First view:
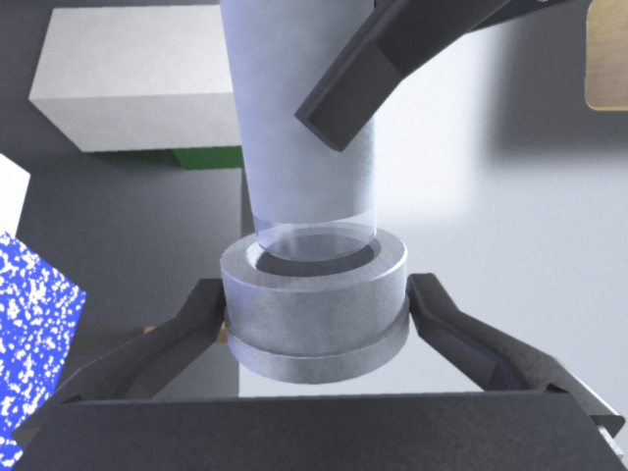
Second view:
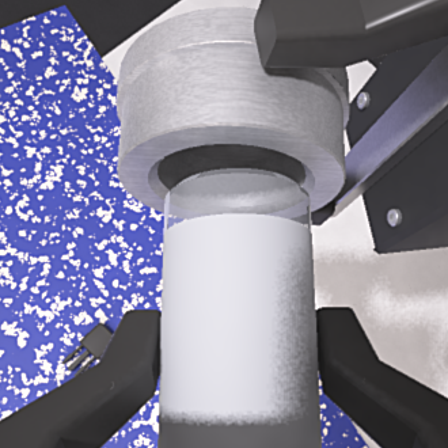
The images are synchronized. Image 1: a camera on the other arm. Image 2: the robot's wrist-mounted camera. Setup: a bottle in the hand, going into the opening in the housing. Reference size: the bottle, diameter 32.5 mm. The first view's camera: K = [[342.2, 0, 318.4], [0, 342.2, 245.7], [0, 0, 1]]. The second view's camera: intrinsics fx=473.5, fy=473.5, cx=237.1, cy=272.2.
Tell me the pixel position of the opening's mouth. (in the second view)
(231, 186)
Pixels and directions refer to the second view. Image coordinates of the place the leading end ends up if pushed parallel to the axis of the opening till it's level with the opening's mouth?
(237, 184)
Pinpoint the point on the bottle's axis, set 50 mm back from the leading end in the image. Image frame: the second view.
(239, 426)
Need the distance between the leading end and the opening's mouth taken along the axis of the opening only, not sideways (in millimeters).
2.8 mm
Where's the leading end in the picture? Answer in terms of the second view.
(237, 195)
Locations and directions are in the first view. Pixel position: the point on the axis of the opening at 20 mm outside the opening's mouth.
(308, 176)
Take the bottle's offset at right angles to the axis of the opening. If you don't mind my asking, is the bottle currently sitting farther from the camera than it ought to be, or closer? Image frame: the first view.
closer
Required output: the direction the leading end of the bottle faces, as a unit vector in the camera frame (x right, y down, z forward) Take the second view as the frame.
[-0.01, -0.97, 0.23]
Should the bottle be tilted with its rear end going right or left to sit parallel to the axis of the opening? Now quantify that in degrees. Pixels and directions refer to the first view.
Right, 1°
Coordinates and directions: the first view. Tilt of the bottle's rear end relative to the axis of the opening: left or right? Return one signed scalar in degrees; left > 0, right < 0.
1
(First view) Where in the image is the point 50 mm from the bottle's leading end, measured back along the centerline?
(299, 28)
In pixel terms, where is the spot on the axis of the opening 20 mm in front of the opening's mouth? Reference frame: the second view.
(229, 270)
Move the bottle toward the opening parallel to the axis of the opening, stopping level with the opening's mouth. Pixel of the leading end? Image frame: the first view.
(317, 248)
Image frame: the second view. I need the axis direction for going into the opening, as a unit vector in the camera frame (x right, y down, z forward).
[0.02, -0.97, 0.25]
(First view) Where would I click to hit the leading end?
(317, 239)
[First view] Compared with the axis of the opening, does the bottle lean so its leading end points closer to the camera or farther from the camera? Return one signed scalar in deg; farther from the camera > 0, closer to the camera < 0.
2
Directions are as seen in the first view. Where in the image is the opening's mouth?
(313, 247)
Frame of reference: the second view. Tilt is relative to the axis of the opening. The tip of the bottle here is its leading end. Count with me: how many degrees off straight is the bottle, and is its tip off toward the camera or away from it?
2 degrees, toward the camera.
